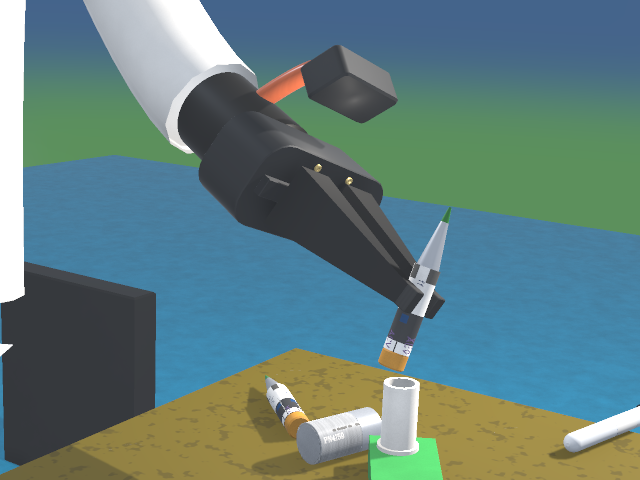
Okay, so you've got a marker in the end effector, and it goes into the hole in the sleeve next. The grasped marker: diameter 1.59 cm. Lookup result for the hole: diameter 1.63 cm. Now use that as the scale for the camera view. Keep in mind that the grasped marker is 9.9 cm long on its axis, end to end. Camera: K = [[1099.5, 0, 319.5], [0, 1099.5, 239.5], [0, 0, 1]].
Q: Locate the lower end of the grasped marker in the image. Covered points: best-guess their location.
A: [390, 367]

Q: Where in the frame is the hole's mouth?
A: [401, 382]

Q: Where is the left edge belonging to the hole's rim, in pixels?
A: [388, 381]

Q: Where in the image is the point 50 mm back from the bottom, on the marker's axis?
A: [420, 286]

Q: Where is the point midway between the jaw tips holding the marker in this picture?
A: [425, 306]

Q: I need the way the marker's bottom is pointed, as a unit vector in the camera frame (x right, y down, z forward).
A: [-0.35, 0.94, 0.03]

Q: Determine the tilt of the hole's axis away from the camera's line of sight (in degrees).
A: 70.2 degrees

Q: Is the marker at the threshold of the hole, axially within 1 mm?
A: No

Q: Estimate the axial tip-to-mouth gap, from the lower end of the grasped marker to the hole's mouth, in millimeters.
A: 13 mm

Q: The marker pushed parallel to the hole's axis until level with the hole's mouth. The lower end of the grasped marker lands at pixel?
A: [388, 388]

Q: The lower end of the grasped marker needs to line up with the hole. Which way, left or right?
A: Right

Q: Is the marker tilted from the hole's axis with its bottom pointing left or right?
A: Left

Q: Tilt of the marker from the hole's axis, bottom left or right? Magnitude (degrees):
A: Left, 17.1 degrees

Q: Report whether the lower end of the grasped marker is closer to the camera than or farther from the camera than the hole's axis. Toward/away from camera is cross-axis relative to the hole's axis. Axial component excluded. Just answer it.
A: Closer

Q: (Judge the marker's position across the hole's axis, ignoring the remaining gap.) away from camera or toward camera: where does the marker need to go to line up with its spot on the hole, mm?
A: away from camera, 11 mm

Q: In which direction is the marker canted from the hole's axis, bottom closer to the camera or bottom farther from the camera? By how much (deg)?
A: Closer, 12.1 degrees
